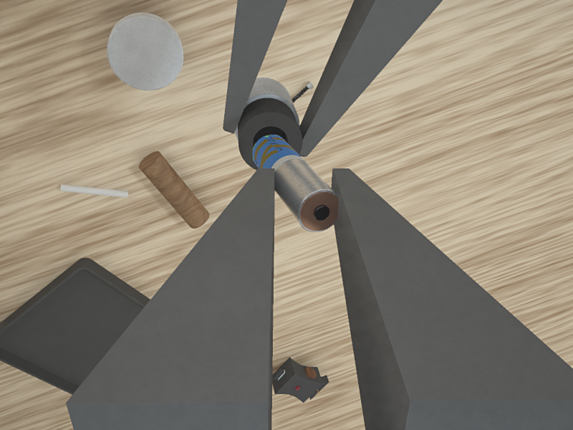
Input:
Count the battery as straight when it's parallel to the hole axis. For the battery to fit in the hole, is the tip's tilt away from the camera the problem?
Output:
No
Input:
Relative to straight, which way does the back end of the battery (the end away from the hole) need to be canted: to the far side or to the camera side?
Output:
Camera side
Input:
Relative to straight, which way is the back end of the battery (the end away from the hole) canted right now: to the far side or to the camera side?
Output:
Far side
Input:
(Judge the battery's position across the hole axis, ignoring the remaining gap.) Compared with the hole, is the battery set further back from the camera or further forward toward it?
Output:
Further forward
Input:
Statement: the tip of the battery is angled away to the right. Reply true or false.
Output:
false
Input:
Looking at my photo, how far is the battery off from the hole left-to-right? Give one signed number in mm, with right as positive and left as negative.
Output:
-0.9 mm
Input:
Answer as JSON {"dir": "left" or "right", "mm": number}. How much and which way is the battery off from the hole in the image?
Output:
{"dir": "left", "mm": 0.9}
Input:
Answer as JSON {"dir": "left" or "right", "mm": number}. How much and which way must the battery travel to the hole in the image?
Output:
{"dir": "right", "mm": 0.9}
